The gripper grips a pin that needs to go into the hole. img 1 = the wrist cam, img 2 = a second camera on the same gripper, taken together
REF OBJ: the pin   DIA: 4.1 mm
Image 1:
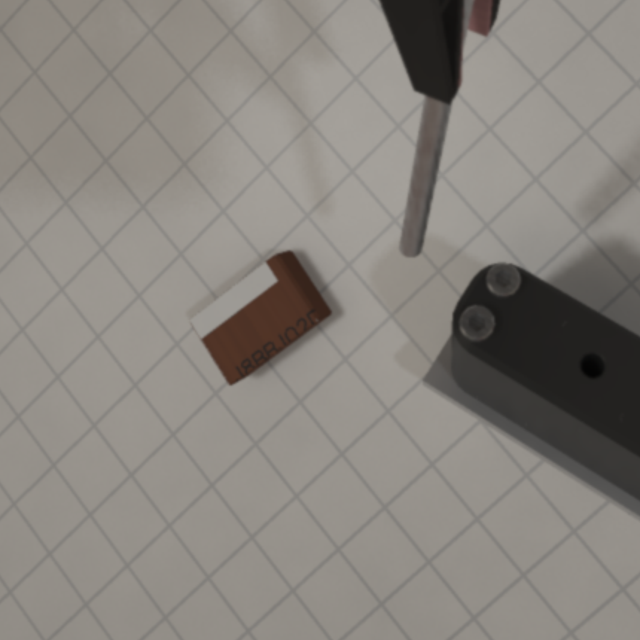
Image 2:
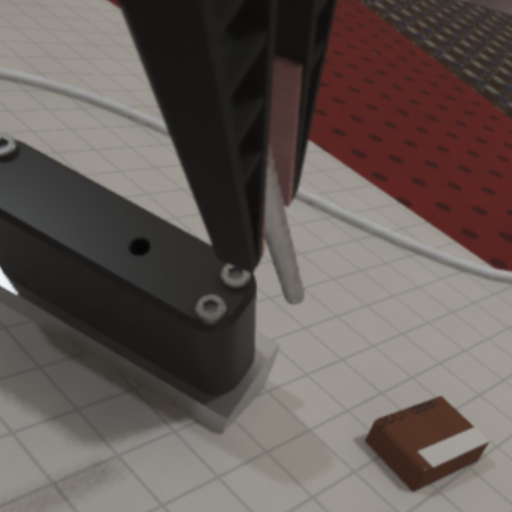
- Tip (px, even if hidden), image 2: (294, 295)
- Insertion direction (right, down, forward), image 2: [-0.09, 0.50, 0.86]
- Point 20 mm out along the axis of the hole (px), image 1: (612, 336)
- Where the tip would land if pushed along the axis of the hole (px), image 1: (412, 270)
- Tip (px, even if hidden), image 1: (410, 249)
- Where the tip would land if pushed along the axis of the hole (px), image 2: (291, 321)
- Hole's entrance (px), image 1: (593, 365)
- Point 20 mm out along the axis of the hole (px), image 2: (127, 192)
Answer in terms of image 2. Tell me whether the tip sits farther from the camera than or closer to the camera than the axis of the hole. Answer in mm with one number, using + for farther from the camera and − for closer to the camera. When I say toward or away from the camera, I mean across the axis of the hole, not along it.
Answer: -21.0
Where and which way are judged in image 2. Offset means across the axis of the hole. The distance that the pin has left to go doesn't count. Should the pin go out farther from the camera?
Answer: Yes
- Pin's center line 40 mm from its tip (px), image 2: (274, 223)
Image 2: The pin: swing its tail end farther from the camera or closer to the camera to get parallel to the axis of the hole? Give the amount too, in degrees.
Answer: Farther, 12°
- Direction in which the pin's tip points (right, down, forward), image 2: [0.04, 0.29, 0.96]
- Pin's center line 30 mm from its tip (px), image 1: (431, 139)
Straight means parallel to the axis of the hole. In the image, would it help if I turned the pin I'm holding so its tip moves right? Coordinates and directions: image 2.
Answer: No
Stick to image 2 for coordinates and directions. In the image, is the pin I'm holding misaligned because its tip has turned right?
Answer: Yes
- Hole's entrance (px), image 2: (139, 246)
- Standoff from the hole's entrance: 11.5 mm
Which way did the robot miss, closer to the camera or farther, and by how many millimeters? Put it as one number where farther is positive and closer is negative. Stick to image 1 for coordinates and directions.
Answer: +10.2 mm
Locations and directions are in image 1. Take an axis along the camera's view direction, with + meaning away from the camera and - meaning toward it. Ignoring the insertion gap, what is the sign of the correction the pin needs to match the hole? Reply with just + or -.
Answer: -
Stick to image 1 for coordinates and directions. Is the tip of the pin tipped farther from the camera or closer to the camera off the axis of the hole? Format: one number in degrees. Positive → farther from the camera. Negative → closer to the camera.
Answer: -14
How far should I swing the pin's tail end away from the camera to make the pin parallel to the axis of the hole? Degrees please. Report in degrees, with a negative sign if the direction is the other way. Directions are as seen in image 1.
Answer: -14
